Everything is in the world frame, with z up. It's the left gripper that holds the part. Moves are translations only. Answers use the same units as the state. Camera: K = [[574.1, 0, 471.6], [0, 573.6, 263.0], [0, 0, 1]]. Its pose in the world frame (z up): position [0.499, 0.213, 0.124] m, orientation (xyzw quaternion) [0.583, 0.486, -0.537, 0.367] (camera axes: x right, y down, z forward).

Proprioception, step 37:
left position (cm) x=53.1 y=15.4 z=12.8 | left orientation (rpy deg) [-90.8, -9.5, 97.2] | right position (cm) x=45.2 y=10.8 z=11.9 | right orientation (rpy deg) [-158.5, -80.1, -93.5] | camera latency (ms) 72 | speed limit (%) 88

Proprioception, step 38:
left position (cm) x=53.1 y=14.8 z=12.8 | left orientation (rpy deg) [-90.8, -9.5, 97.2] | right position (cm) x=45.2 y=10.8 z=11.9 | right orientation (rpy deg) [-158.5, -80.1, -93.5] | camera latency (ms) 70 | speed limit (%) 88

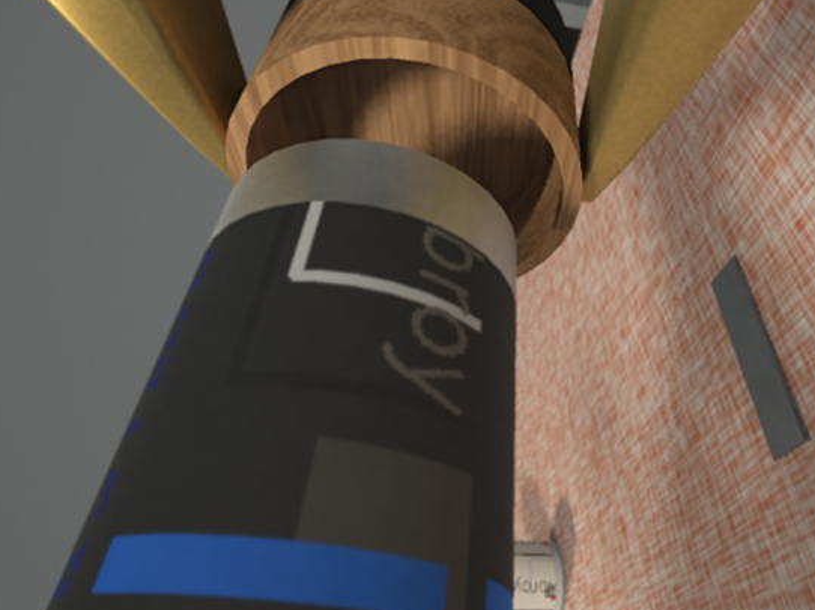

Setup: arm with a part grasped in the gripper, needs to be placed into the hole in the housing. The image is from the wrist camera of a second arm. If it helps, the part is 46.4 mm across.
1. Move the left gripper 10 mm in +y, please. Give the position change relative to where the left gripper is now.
x=0.0 y=1.0 z=0.0
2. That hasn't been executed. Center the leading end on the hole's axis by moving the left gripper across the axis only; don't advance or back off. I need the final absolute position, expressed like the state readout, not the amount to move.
x=53.1 y=14.9 z=12.5
